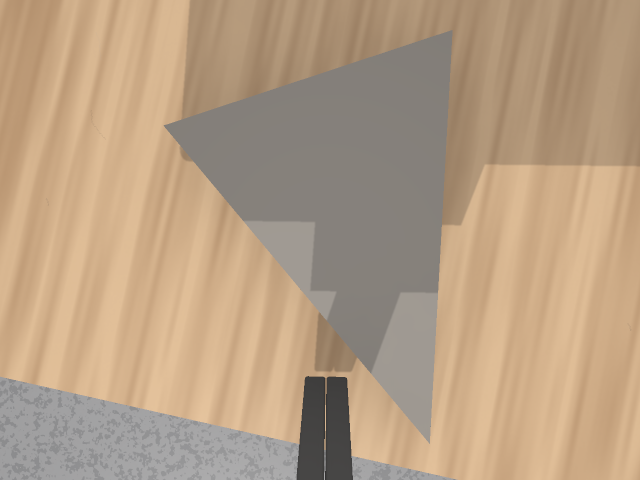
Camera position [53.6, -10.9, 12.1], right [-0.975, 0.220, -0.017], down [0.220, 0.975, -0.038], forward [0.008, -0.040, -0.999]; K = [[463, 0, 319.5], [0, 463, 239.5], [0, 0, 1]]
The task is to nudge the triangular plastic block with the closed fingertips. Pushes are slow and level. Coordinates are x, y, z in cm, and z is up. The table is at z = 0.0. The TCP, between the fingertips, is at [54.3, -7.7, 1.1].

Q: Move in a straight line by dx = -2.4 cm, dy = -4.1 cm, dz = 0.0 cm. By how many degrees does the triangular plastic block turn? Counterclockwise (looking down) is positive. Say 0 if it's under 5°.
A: 37

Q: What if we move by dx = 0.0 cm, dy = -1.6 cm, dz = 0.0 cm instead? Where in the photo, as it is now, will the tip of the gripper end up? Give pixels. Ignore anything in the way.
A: [310, 330]
